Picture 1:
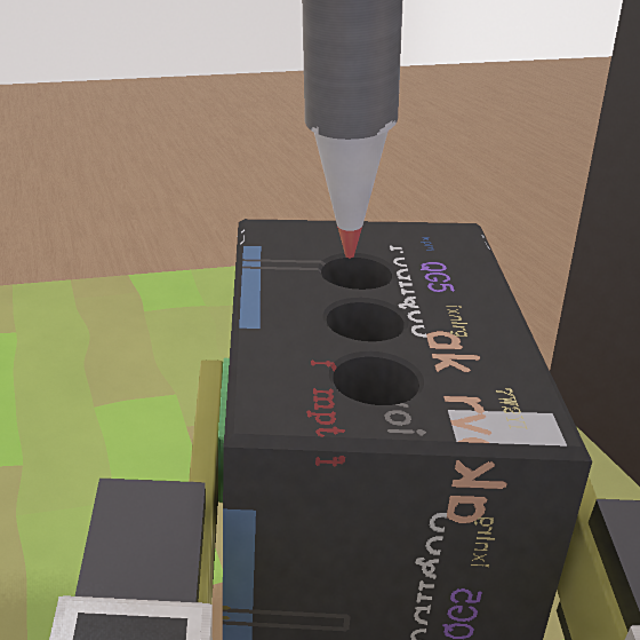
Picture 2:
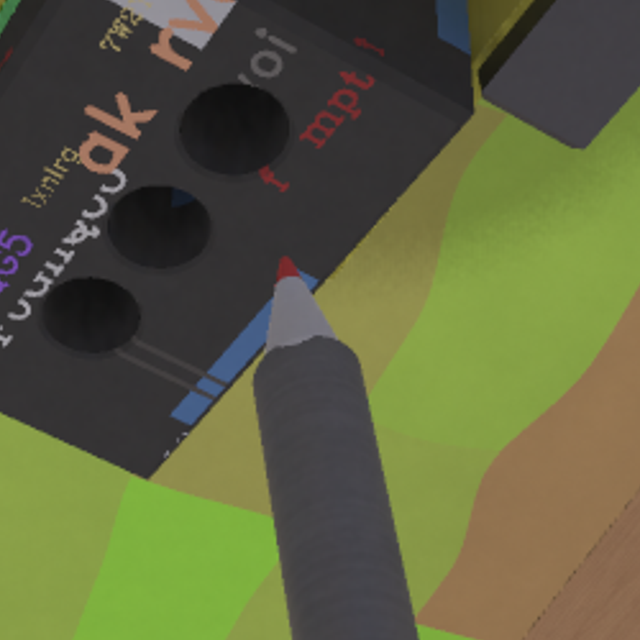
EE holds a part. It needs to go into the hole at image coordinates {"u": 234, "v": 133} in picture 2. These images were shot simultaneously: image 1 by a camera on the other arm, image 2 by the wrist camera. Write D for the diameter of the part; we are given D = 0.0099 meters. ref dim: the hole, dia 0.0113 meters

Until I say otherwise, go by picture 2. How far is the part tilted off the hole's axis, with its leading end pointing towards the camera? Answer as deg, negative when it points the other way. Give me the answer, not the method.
-3

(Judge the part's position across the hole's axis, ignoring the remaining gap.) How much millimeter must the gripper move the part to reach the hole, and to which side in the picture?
5.5 mm to the left

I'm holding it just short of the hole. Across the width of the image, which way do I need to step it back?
To the left.

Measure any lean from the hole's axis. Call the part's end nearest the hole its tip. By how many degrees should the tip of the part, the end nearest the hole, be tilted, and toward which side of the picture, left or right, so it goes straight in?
7° to the right

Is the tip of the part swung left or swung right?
It's swung left.

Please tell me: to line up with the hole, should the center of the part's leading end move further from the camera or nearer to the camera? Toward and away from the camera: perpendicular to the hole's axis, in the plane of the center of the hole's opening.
nearer

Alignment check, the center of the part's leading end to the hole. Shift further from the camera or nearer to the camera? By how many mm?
nearer, 0.8 mm

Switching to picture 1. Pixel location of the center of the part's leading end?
(349, 255)

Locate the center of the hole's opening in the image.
(376, 377)

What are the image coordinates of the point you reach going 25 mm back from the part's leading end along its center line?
(351, 53)

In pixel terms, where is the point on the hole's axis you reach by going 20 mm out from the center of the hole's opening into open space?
(391, 241)

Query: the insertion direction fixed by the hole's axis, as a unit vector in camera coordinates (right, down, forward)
[0.02, 0.86, 0.51]

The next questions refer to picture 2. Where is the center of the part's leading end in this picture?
(285, 260)

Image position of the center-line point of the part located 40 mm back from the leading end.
(338, 549)

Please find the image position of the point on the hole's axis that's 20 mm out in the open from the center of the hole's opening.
(227, 260)

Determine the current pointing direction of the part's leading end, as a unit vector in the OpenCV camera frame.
[-0.01, -0.75, 0.66]

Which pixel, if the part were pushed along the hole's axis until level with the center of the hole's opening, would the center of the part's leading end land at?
(288, 139)

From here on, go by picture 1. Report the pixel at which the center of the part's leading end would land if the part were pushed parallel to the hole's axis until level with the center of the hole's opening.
(338, 385)
